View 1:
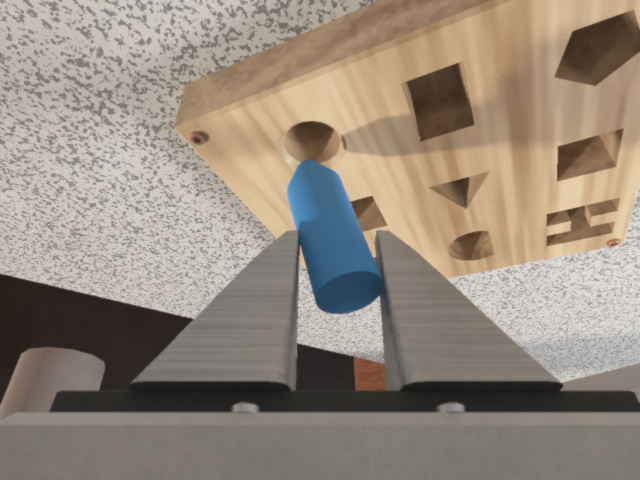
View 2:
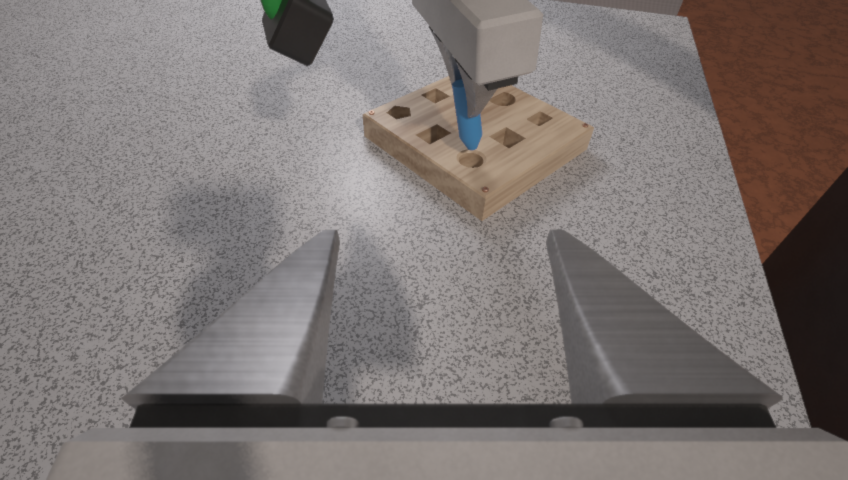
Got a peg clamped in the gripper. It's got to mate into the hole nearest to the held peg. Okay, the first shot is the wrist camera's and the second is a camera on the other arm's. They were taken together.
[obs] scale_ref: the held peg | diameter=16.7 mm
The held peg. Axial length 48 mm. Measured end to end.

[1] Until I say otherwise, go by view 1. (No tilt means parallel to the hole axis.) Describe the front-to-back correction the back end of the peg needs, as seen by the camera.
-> Leaning away from the camera

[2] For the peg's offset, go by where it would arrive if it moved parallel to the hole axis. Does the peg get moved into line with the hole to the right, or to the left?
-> right

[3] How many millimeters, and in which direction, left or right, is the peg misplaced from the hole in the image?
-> 1 mm, left

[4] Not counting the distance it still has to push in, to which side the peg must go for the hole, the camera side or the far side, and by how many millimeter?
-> To the far side, 1 mm.

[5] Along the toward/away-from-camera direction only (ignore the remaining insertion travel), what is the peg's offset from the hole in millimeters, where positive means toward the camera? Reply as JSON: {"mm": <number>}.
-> {"mm": 1}

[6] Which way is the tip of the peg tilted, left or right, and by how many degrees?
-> Left, 13 degrees

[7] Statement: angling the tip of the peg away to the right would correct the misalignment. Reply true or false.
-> true
